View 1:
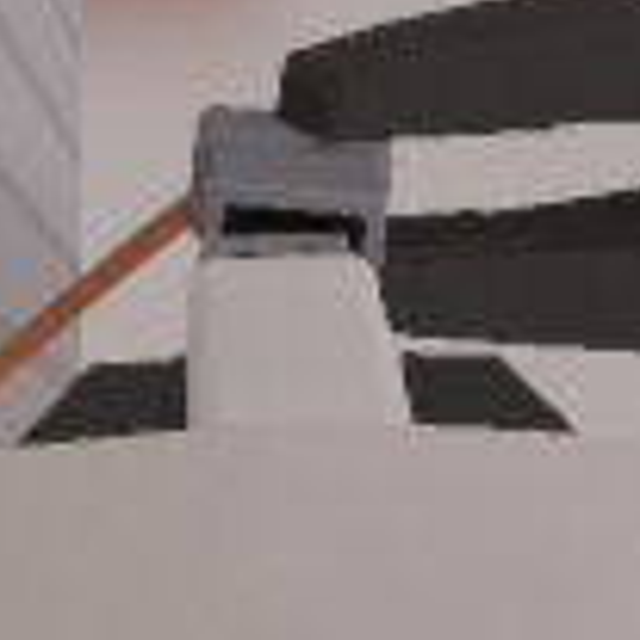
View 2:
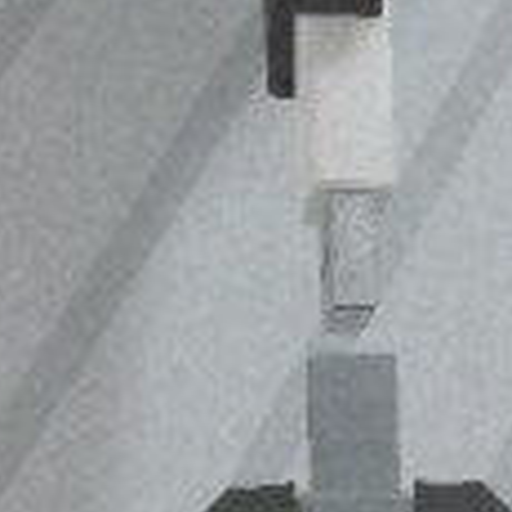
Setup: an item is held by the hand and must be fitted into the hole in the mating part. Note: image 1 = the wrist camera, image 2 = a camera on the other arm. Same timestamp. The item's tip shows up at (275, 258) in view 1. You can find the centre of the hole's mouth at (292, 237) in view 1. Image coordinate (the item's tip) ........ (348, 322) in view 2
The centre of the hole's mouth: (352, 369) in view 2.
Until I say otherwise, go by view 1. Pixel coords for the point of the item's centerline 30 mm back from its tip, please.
(292, 398)
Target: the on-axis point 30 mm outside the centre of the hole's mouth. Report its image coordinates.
(300, 365)
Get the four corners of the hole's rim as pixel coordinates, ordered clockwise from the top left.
(223, 203), (367, 216), (361, 270), (218, 258)
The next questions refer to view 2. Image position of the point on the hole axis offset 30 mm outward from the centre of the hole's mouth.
(346, 89)
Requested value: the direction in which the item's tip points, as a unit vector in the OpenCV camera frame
[0.02, 0.98, -0.18]
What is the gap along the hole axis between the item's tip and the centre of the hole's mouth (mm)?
5 mm
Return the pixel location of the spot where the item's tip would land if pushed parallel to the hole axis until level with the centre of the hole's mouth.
(349, 373)
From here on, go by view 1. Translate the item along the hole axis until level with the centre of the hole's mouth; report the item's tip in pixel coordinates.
(274, 239)
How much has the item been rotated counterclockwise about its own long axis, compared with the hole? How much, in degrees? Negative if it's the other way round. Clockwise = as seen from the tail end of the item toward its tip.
6.9
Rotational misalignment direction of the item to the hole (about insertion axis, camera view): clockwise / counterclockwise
counterclockwise
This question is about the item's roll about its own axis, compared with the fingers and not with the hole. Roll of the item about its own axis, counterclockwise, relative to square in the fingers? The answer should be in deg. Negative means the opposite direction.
0.0
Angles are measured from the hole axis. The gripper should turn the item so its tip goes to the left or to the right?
So the tip goes to the right.
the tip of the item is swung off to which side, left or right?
left
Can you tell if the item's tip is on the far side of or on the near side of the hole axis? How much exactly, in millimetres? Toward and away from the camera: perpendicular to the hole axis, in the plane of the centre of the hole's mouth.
0 mm
